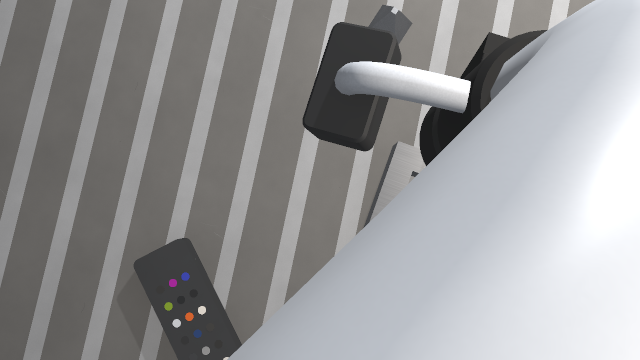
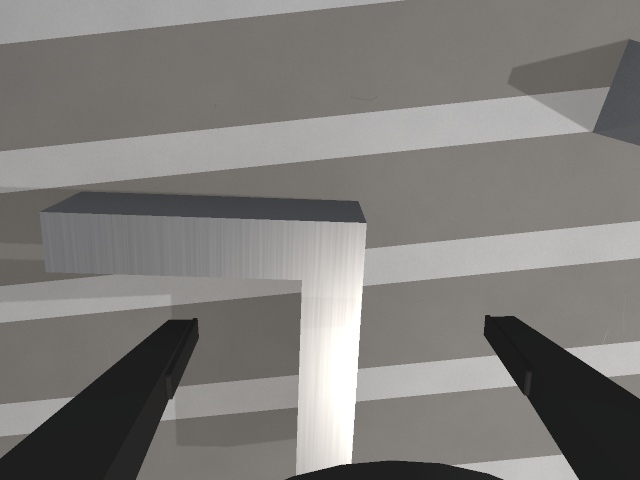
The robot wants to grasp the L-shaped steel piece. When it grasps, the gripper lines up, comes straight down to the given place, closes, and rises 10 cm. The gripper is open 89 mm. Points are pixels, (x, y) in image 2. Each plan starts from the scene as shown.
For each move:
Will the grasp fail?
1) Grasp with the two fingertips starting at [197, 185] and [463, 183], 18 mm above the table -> Yes.
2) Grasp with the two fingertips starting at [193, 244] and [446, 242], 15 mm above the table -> Yes.
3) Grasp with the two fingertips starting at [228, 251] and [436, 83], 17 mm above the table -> Yes.
